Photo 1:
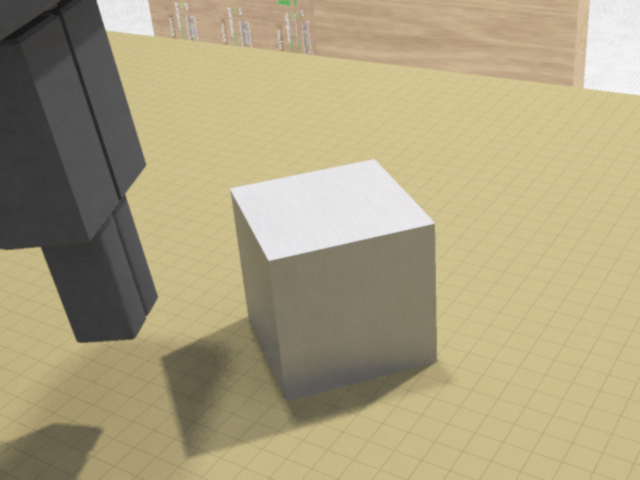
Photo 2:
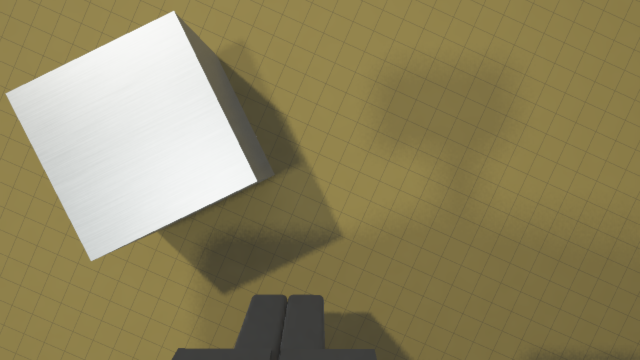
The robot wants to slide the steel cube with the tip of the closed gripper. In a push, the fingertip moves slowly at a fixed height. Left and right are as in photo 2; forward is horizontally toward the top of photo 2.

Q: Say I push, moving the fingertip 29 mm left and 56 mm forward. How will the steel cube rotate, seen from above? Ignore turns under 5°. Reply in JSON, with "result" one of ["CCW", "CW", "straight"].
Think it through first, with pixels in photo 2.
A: The push goes from [287, 321] to [194, 141].
In photo 2, it goes mostly up.
The center of mass is at [163, 141]. Projected to the push's height, it's at [153, 140].
The push's line passes right of the center of mass.
Pushing up, right of the center of mass, turns it counterclockwise.
Answer: {"result": "CCW"}
